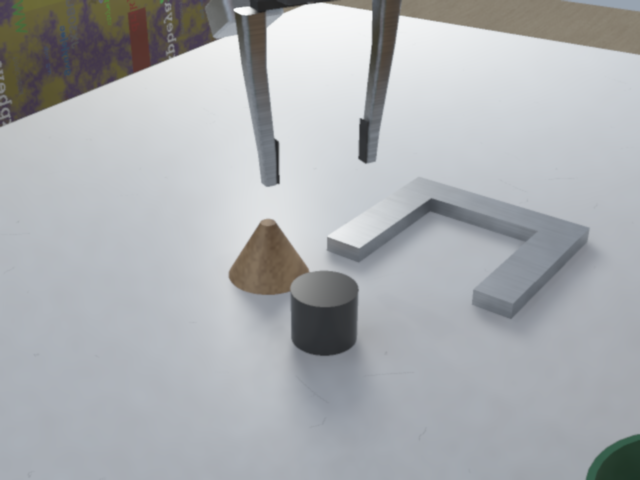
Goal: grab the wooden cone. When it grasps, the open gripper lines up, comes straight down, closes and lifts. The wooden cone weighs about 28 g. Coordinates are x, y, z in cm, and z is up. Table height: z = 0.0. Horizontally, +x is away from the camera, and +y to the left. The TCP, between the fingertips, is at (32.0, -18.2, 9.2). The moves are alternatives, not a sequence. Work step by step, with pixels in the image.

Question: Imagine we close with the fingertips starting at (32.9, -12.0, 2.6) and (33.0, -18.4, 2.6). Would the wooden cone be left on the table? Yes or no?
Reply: Open fingertips: (230, 251) and (322, 251)
Their height above the table: 2.6 cm
Way in: clear.
The fingers overlap it by 0.9 cm from their tips.
They meet a corner or a slope.
That's too steep for friction to hold.
Answer: Yes

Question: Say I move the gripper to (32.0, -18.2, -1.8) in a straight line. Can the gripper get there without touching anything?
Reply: Path of the gripper's tip: (320, 171) to (318, 312)
Height above the table: 9.2 cm to -1.8 cm
After 9.2 cm, a finger hits the table at (356, 275).
Answer: No
